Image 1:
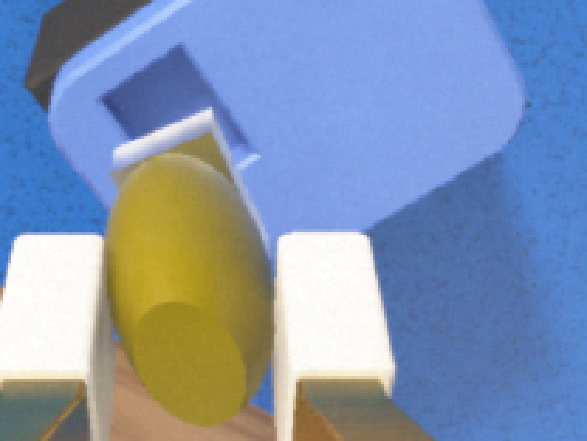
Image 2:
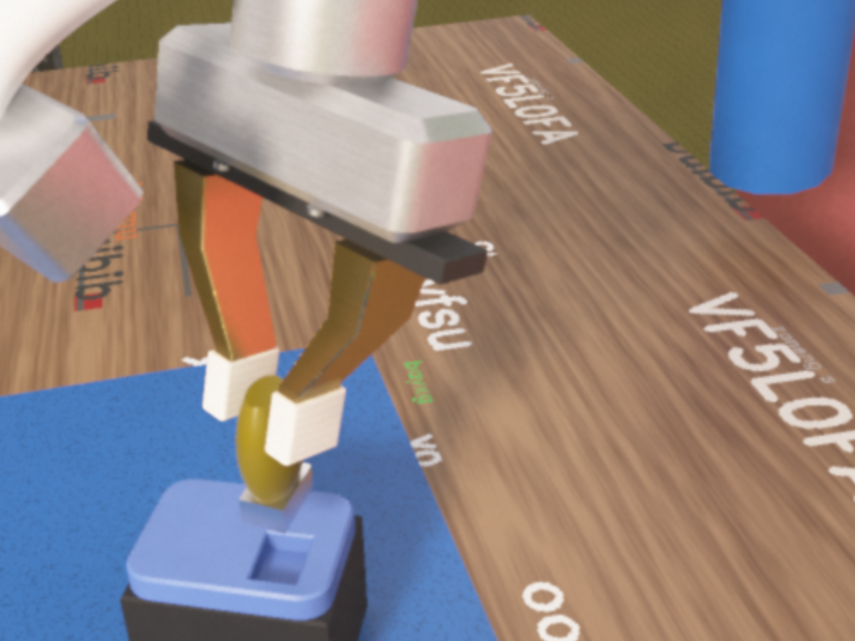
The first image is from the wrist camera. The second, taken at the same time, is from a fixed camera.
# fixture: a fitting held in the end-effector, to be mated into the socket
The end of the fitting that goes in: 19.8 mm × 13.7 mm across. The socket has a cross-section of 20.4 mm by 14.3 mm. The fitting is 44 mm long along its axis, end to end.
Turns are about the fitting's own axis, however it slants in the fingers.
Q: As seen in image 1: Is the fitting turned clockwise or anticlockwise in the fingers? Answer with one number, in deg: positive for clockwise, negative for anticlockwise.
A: -23
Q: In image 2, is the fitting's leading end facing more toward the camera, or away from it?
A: Away
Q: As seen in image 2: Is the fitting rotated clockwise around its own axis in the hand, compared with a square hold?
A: No
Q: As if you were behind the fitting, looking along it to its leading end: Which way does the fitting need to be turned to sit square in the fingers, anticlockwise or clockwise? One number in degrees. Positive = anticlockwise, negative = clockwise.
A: -23
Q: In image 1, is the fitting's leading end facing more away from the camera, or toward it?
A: Away
